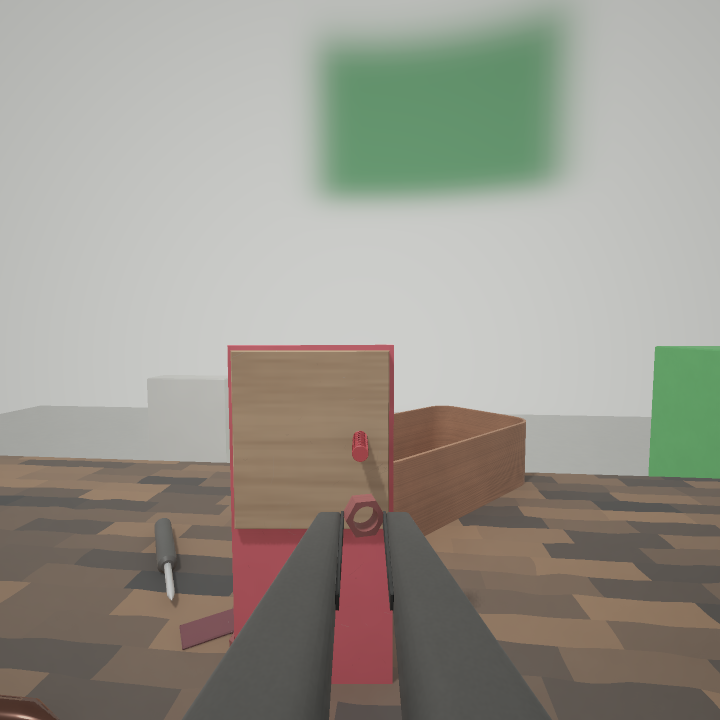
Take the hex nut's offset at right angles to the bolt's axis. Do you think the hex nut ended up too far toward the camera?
No

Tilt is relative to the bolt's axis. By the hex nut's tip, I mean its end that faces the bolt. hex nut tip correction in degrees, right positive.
14

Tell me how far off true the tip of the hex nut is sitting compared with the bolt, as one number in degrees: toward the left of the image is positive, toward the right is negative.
14°

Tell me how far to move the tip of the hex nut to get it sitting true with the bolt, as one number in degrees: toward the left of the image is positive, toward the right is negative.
-14°
